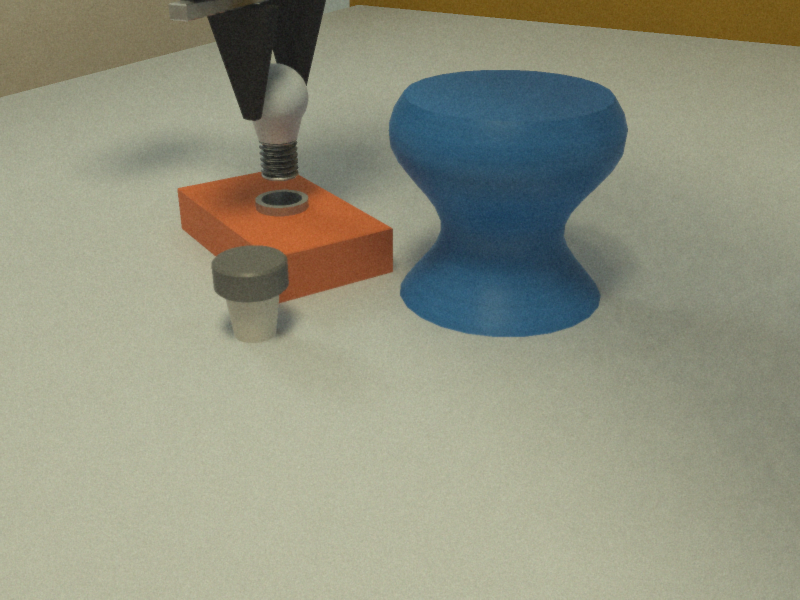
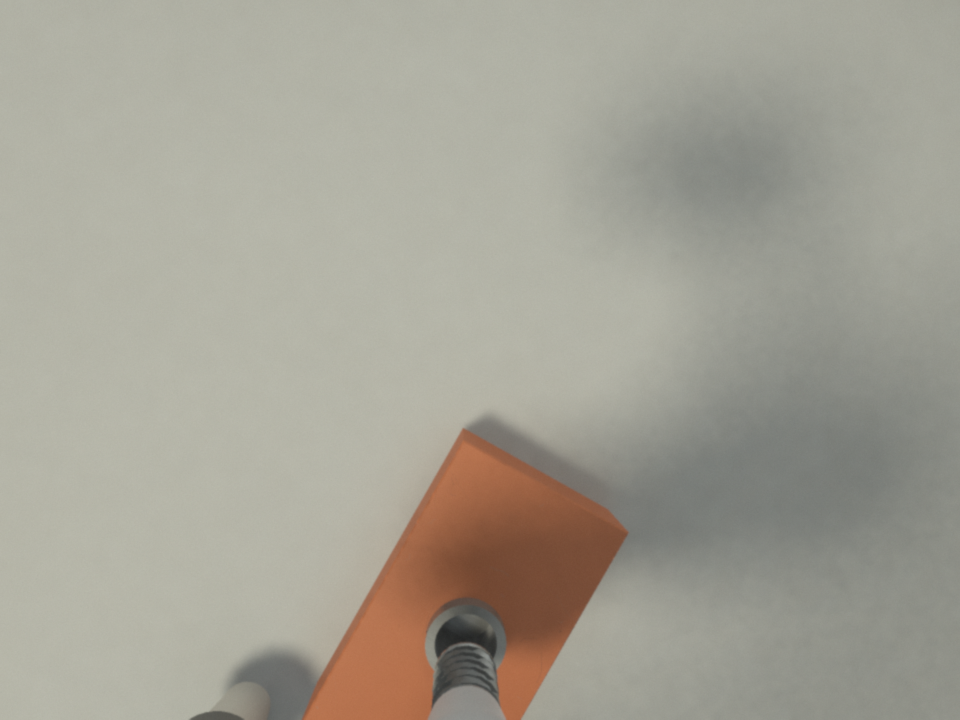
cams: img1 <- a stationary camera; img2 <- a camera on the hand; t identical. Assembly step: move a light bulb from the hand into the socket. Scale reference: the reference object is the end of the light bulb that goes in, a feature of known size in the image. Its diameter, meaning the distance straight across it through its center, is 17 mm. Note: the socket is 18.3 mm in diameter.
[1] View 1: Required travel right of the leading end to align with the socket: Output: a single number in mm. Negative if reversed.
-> 0

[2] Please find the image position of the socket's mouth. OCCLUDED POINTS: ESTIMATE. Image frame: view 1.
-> (281, 198)

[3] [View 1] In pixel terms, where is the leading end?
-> (280, 175)

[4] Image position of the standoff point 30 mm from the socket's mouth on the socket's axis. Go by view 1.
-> (277, 133)

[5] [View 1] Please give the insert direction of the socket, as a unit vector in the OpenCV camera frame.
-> [0.00, 0.90, 0.44]

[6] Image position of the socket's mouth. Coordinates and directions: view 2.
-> (465, 644)

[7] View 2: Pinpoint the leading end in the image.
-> (465, 670)

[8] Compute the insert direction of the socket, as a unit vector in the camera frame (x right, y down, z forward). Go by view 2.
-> [-0.04, -0.03, 1.00]

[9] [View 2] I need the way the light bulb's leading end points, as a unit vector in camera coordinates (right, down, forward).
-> [-0.04, -0.04, 1.00]

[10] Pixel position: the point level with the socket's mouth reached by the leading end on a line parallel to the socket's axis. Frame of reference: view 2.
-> (464, 645)

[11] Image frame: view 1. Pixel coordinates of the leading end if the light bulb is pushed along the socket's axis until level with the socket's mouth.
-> (281, 198)
